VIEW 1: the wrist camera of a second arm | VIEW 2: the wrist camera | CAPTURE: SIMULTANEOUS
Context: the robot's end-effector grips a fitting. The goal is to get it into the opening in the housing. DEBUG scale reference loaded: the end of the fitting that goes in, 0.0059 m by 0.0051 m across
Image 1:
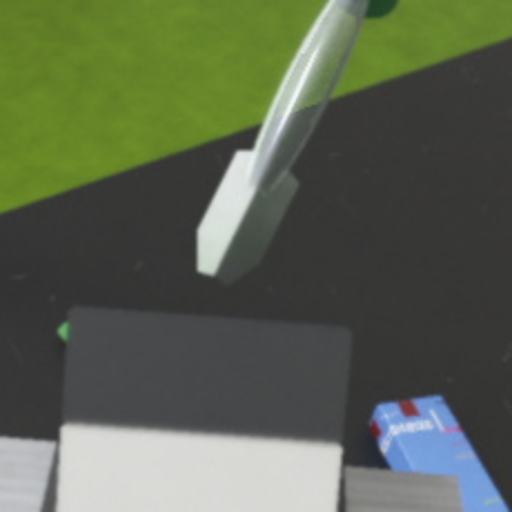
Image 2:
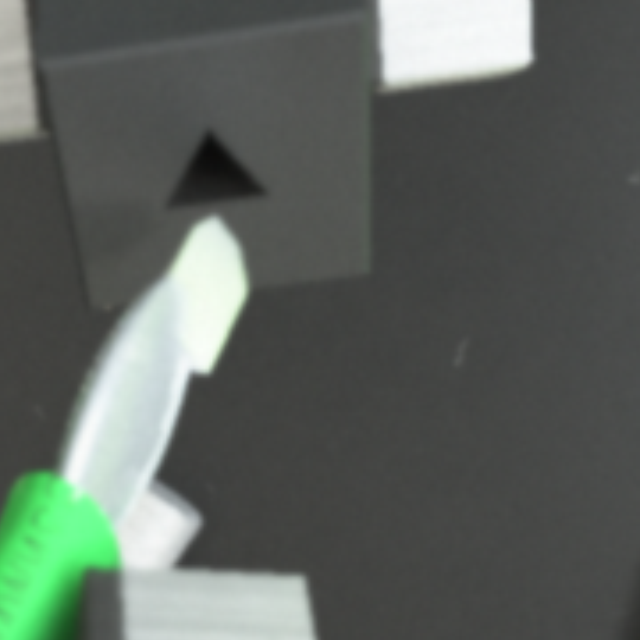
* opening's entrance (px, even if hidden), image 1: (208, 326)
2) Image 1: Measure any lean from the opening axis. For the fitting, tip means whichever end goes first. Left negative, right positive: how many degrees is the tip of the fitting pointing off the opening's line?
-23°
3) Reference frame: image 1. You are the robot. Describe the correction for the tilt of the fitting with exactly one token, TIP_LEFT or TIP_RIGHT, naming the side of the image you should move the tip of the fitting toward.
TIP_RIGHT
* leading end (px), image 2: (217, 234)
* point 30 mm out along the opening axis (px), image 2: (240, 528)
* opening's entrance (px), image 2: (213, 178)
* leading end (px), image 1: (213, 277)
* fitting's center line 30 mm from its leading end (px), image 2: (40, 588)
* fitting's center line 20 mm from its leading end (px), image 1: (324, 55)
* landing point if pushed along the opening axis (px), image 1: (209, 327)
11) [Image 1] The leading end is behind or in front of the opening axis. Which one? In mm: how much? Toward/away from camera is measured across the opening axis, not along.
behind, 1.3 mm
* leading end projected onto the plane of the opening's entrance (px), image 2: (214, 193)
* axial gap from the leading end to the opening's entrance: 4.2 mm
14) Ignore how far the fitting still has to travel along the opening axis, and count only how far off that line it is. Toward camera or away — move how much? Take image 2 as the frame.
1.3 mm toward the camera.
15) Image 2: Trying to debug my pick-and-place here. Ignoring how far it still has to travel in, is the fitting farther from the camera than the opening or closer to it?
Farther
